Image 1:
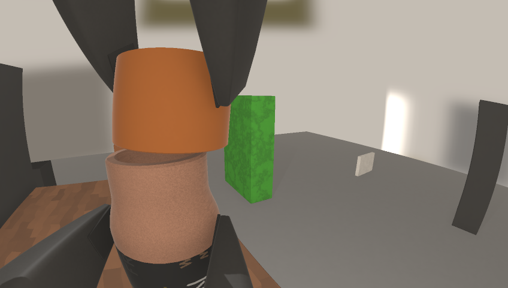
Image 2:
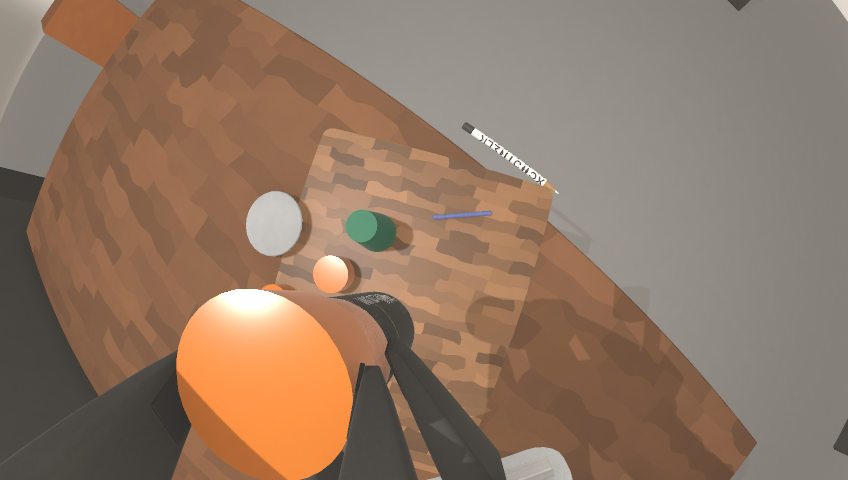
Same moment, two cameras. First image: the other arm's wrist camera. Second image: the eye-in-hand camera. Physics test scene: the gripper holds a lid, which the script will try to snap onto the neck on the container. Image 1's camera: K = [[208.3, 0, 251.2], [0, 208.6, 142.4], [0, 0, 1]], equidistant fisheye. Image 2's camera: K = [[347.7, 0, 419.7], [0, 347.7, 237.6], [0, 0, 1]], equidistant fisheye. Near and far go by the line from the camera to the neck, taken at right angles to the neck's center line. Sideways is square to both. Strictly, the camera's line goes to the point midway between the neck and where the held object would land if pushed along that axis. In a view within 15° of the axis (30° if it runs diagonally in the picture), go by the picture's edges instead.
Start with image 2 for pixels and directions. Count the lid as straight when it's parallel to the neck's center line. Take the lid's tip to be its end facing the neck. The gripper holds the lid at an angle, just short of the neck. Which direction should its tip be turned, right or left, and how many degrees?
Right, 5 degrees
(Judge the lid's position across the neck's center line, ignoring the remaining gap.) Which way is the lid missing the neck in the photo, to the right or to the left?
It's missing it to the right.
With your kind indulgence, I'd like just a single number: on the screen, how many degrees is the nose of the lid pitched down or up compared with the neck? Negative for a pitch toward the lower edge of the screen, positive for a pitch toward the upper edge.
-2°
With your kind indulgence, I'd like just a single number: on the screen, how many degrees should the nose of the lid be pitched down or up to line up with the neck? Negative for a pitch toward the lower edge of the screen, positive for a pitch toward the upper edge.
+2°
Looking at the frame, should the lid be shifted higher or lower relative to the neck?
Lower
